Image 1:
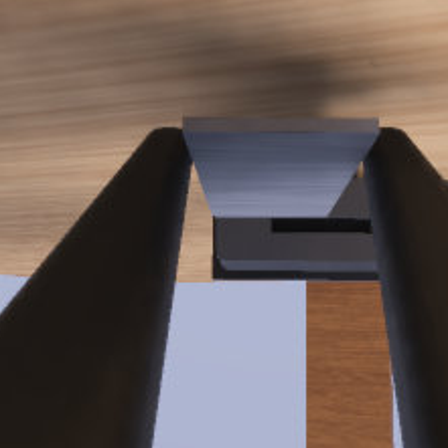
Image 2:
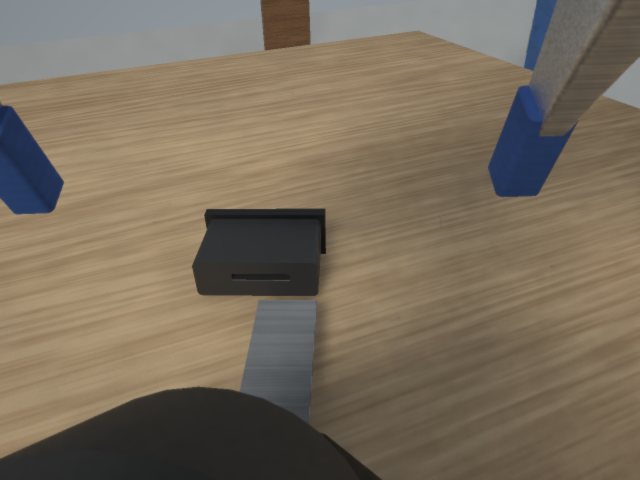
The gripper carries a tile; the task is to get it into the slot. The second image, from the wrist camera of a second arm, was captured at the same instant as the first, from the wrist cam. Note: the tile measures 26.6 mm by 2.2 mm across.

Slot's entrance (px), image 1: x=327, y=225
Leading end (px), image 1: x=269, y=212
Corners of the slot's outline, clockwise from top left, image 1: x=271, y=217, x=383, y=218, x=383, y=232, x=271, y=231
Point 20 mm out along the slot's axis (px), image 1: x=334, y=215
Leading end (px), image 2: x=287, y=301
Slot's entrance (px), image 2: x=260, y=277
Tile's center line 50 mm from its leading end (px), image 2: x=275, y=392
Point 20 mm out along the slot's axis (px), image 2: x=254, y=305
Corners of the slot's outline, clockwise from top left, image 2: x=231, y=274, x=289, y=274, x=289, y=280, x=232, y=280
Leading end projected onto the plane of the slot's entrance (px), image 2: x=290, y=279
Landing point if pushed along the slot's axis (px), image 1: x=268, y=220

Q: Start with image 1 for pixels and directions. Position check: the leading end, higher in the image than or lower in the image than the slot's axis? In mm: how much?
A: Higher, 1.2 mm

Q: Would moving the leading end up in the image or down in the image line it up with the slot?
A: Down

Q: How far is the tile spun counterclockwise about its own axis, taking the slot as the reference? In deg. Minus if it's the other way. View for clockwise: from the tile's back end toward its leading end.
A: 0

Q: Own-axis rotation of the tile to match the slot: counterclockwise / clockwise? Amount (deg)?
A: 0°
